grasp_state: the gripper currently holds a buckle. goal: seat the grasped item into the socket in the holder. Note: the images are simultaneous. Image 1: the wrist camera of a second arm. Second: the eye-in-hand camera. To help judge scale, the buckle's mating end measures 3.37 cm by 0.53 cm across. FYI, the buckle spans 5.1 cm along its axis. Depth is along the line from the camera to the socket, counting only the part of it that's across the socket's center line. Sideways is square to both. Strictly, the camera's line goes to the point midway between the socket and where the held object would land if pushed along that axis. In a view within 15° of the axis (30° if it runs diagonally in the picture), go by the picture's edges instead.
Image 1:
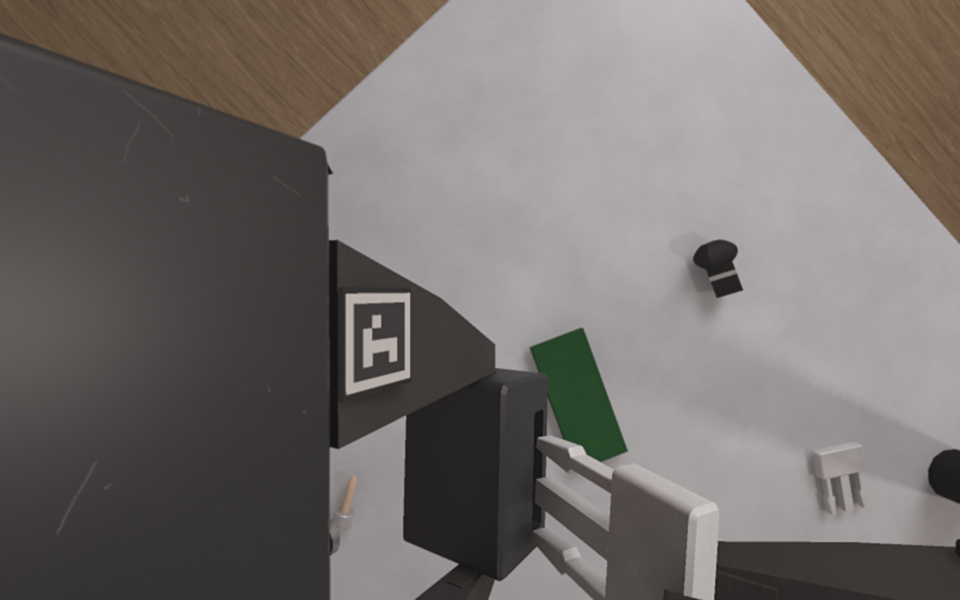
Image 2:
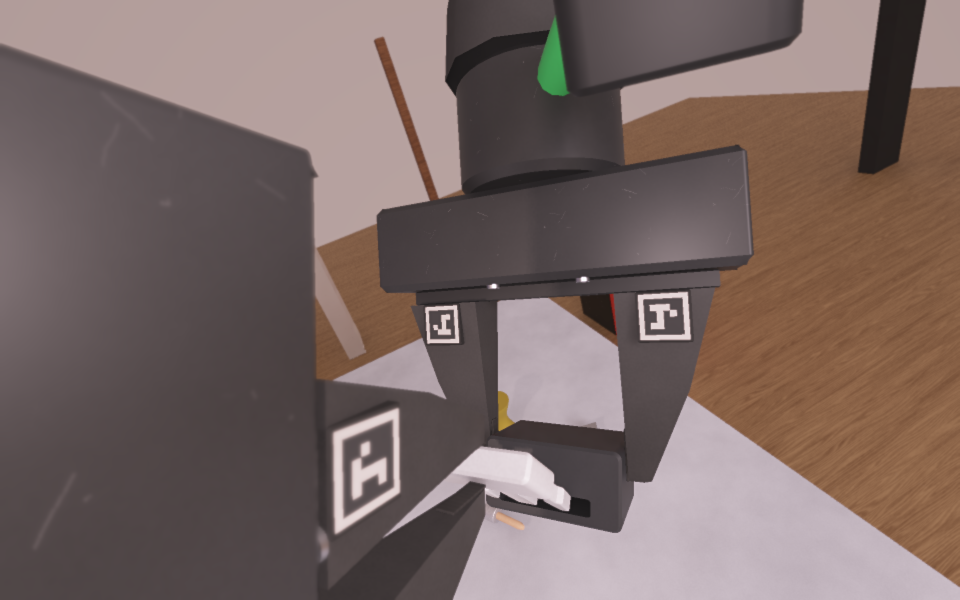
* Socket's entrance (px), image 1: [537, 469]
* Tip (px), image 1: [542, 488]
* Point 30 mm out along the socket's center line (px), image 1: [644, 496]
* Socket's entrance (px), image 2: [543, 500]
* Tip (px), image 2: [529, 496]
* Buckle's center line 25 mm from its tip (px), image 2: [502, 480]
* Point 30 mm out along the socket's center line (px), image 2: [512, 534]
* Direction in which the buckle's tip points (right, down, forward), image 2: [0.43, 0.53, 0.73]
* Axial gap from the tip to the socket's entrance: 2.1 mm
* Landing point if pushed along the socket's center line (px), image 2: [531, 494]
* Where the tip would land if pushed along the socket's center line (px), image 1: [535, 486]
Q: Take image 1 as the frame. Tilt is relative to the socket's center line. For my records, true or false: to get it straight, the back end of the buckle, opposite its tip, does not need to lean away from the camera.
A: False
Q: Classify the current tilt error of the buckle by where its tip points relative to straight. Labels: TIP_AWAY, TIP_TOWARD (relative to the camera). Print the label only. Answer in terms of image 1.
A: TIP_AWAY
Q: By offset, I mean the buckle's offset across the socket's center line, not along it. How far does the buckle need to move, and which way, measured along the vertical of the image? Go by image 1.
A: 4.6 mm toward the top
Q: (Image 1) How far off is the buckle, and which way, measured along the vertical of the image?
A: 4.6 mm toward the bottom
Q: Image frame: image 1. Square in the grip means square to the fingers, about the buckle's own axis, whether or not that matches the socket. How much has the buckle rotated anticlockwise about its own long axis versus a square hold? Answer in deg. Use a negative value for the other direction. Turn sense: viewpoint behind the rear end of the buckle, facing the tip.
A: 3
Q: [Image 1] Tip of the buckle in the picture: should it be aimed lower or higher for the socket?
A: lower
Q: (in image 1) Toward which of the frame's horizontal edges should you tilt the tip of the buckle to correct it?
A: Toward the bottom edge
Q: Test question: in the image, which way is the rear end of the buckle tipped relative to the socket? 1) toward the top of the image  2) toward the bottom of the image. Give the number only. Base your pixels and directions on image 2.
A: 1
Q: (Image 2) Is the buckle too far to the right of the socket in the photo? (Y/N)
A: N
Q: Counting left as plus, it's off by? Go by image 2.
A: 4.5 mm
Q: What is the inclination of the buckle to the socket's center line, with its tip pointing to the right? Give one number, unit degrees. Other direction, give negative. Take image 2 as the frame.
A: 3
